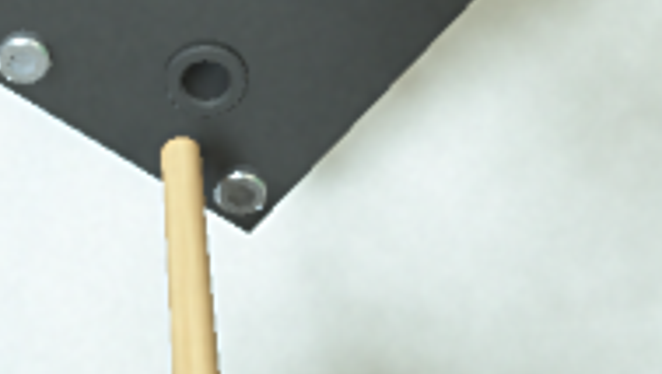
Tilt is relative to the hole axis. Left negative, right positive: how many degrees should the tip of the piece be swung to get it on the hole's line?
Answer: 5°
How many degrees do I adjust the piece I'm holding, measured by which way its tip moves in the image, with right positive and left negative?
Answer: 5°
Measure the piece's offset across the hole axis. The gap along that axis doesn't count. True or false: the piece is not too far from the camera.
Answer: False
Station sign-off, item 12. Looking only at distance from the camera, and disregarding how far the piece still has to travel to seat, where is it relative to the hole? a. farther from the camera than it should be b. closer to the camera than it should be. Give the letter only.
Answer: a
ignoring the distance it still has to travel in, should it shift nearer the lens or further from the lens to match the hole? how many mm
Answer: nearer the lens, 3.4 mm
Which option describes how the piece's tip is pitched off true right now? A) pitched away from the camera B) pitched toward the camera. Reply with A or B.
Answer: B
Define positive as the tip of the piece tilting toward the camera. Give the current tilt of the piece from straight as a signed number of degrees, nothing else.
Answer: 4
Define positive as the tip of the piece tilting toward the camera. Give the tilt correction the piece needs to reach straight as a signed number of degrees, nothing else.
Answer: -4
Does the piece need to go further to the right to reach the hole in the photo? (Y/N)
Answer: Y
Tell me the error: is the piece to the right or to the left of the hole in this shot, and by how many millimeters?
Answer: To the left, 2.7 millimeters
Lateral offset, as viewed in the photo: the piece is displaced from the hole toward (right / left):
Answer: Left
